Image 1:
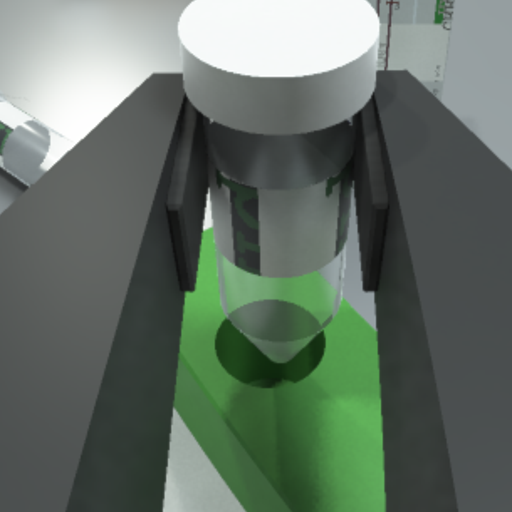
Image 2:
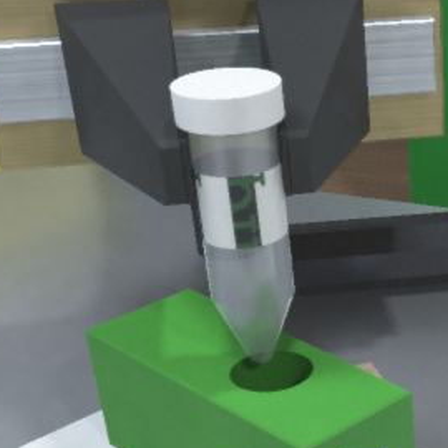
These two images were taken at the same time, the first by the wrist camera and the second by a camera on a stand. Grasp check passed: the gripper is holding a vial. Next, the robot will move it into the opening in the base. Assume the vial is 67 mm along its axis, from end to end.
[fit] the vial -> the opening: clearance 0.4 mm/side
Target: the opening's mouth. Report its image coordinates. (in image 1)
(270, 342)
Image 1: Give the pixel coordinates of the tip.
(280, 351)
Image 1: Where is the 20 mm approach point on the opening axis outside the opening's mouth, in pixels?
(269, 273)
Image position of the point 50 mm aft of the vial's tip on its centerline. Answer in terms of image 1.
(280, 136)
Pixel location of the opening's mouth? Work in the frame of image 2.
(271, 370)
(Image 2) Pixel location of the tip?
(261, 357)
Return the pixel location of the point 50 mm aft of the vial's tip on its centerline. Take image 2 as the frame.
(235, 160)
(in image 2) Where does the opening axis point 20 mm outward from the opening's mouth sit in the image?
(262, 296)
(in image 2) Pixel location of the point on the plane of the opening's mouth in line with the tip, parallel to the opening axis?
(262, 365)
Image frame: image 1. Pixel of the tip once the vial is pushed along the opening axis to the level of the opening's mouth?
(280, 357)
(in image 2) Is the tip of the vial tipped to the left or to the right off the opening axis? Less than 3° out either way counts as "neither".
neither
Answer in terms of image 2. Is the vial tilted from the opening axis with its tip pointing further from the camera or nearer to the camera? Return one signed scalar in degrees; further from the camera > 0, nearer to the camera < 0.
0
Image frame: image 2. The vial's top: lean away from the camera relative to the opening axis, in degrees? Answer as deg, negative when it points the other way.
0
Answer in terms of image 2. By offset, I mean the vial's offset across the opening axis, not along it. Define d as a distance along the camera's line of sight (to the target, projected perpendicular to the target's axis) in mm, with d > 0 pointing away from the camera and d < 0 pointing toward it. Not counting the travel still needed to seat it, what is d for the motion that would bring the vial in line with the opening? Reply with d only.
-3.5
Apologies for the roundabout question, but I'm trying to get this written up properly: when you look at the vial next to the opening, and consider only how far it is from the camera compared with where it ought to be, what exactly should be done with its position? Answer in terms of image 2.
Move it closer to the camera
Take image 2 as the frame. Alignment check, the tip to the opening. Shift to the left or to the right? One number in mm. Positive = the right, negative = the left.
2.0
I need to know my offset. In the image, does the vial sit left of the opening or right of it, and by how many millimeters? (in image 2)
Left of it, 2.0 mm
